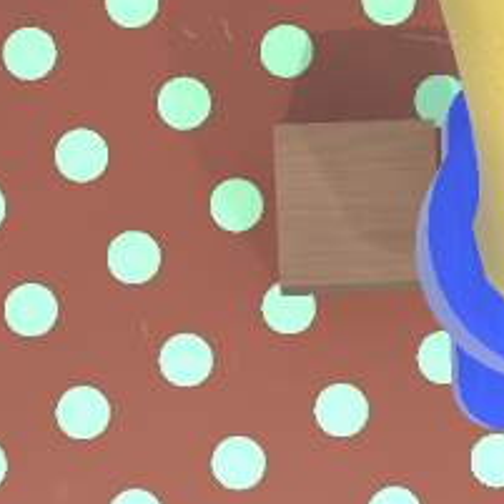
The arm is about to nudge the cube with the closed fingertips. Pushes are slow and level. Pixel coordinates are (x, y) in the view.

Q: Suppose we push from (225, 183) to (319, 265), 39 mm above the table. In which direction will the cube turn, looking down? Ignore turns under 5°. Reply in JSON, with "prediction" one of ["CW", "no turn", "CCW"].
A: {"prediction": "CCW"}
